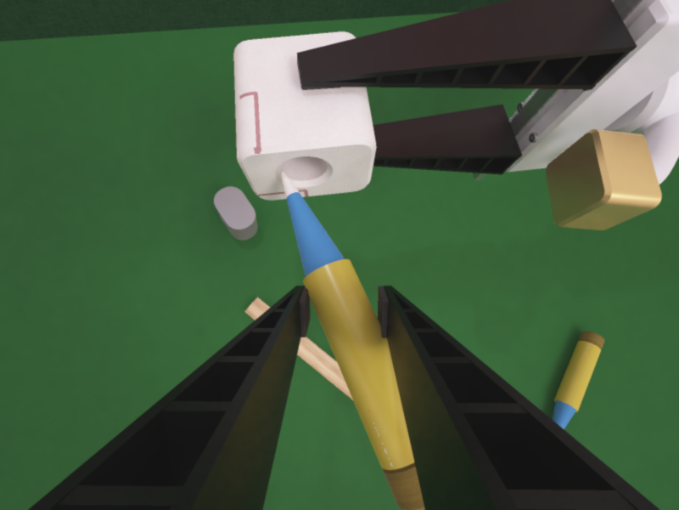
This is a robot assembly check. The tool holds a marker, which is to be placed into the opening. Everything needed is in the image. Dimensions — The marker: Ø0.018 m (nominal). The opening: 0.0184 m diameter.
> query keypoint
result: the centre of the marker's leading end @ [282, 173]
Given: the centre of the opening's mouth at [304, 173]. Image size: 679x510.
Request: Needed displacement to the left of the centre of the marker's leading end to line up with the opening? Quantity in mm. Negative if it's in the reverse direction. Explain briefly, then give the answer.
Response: Leading end at [282, 173], opening at [304, 173]
Gap along the axis ≈ 0.4 mm
Pushed straight in, it lands at [282, 172]
Its miss has a component of 21.3 px to the left
Scale that way ≈ 2.61 px/mm
Offset = 21.3 / 2.61 = 8.2 mm
Final answer: -8.2

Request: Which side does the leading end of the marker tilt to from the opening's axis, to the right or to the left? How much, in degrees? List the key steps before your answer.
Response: Leading end at [282, 173]
50 mm back along its center line: [336, 291]
If it were straight, that would be at [292, 303]
The difference has a component of 44.1 px to the right
At about 2.94 px/mm, that's 44.1 / 2.94 = 15.0 mm
Its rear end leans asin(15.0 / 50) = 17° that way, so its leading end points to the left
Final answer: 17° left

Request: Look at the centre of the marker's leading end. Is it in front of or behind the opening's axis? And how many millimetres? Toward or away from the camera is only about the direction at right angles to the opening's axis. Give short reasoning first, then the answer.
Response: Leading end at [282, 173], opening at [304, 173]
Gap along the axis ≈ 0.4 mm
Pushed straight in, it lands at [282, 172]
Its miss has a component of 2.0 px toward the viewer
Scale that way ≈ 1.4 px/mm
Offset = 2.0 / 1.4 = 1.4 mm
Final answer: 1.4 mm in front

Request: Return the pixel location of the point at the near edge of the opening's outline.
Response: [304, 159]

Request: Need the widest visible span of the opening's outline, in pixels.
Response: 47

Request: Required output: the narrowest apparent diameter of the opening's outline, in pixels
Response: 25

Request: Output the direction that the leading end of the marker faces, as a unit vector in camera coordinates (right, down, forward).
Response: [-0.41, -0.88, 0.25]

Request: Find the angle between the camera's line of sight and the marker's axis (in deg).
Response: 59

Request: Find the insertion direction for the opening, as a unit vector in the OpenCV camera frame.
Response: [-0.12, -0.95, 0.29]

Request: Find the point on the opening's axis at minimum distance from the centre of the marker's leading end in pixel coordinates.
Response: [304, 174]
